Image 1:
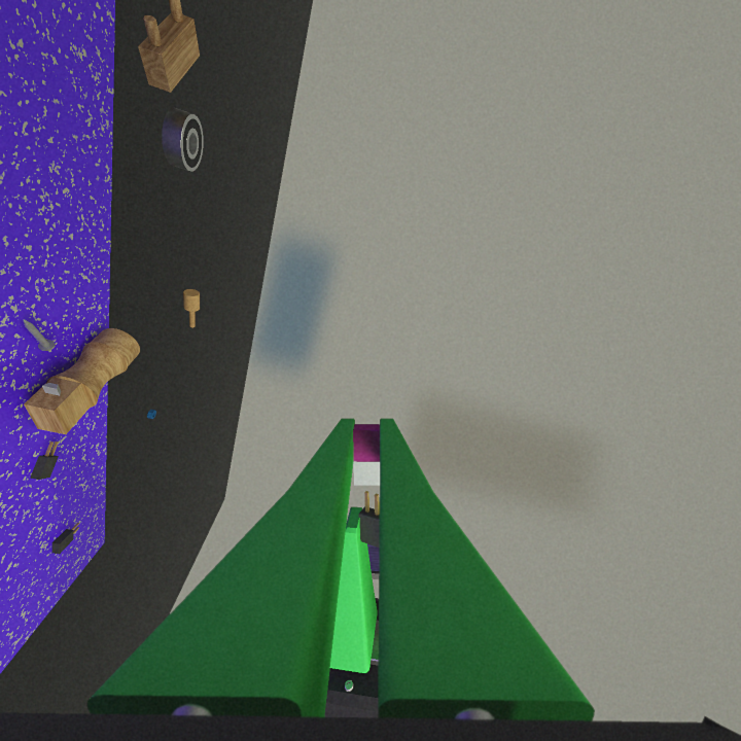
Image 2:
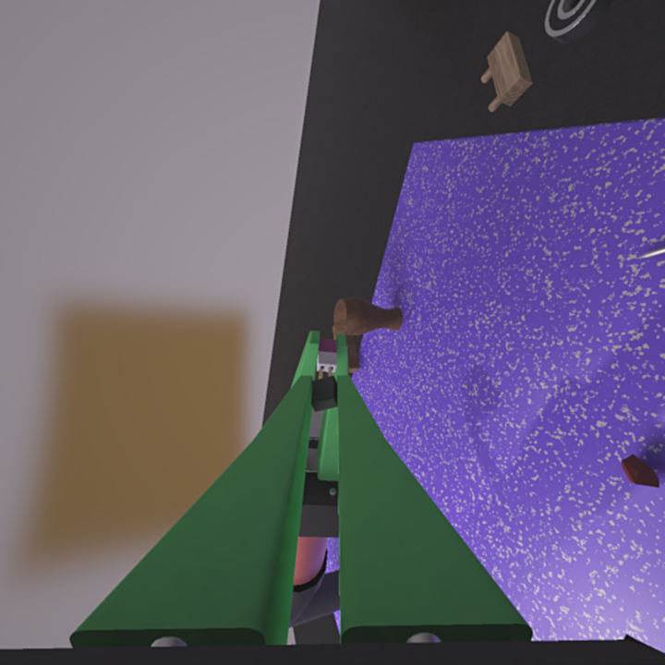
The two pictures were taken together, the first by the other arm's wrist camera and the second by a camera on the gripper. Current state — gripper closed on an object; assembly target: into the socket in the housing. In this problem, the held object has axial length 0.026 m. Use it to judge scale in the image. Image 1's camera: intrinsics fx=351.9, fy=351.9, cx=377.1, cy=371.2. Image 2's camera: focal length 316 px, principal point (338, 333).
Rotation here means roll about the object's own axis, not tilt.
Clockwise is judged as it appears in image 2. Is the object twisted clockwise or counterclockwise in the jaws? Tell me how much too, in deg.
counterclockwise, 17 degrees
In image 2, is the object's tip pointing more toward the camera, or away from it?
away
